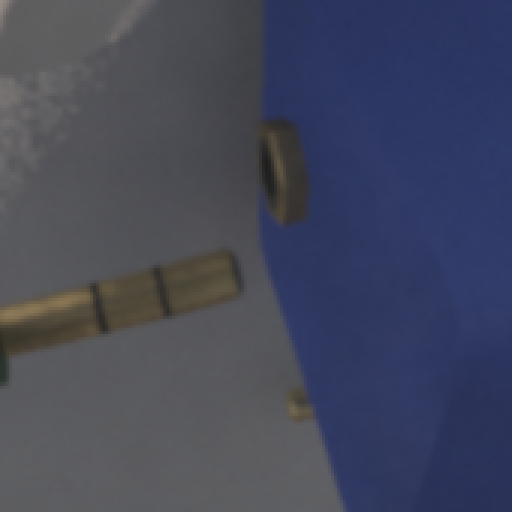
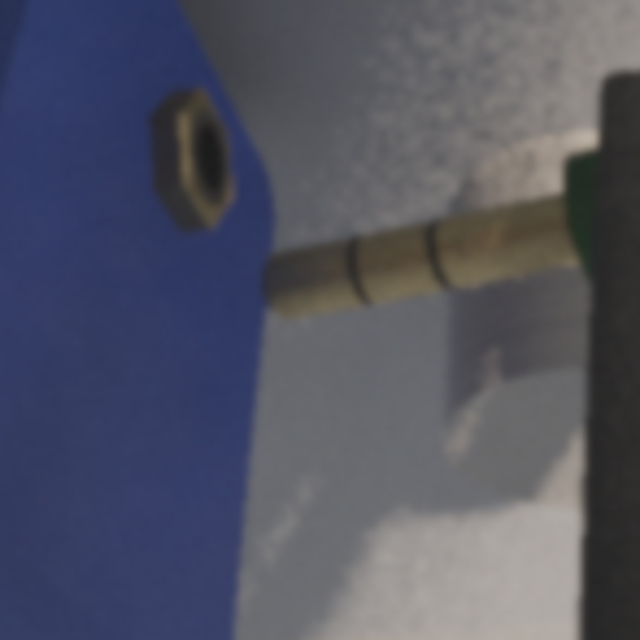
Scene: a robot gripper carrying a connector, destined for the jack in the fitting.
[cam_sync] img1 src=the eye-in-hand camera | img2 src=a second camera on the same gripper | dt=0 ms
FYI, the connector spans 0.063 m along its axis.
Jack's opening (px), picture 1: [268, 173]
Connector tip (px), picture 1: [239, 271]
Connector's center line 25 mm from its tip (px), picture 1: [35, 324]
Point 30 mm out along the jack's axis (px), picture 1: [39, 212]
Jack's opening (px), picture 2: [210, 157]
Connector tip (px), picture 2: [271, 288]
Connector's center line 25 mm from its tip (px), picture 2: [531, 235]
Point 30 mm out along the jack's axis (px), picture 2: [510, 120]
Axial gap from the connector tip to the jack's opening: 7.8 mm
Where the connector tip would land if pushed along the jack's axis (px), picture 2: [191, 295]
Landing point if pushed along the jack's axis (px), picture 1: [302, 259]

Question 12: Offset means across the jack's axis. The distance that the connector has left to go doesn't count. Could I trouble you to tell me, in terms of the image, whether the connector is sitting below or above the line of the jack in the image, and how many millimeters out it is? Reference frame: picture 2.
Below, 12.8 mm

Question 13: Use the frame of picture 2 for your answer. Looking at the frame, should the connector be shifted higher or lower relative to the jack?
Higher

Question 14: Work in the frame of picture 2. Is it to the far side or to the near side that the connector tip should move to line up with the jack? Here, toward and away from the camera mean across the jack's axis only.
Far side

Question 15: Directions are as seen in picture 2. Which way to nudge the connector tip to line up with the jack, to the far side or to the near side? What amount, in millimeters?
Far side, 9.2 mm

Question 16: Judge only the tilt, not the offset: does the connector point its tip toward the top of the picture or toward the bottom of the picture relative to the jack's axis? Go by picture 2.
Down

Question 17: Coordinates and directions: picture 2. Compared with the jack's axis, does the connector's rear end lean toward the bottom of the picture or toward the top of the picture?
Up

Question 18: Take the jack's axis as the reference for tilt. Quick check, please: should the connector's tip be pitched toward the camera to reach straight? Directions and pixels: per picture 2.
Yes

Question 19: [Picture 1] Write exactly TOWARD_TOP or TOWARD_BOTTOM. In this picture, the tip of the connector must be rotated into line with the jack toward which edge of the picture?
TOWARD_BOTTOM
